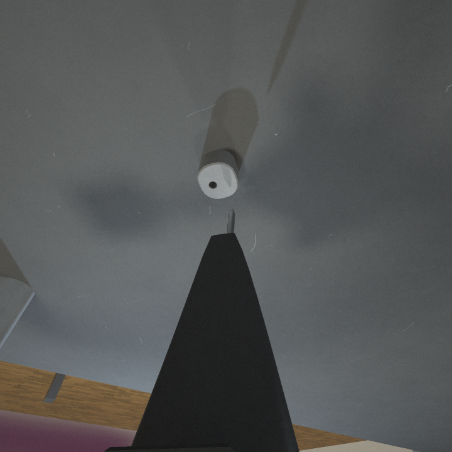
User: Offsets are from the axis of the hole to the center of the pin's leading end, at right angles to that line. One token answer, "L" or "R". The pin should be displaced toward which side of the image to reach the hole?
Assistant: L

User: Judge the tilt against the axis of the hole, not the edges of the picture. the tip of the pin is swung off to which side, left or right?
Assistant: right

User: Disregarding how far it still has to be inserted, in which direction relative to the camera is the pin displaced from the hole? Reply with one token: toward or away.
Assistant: away

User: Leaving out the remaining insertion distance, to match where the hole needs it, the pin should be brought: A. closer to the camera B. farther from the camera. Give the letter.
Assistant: A

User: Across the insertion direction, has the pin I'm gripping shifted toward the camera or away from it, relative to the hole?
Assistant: It has shifted away from the camera.
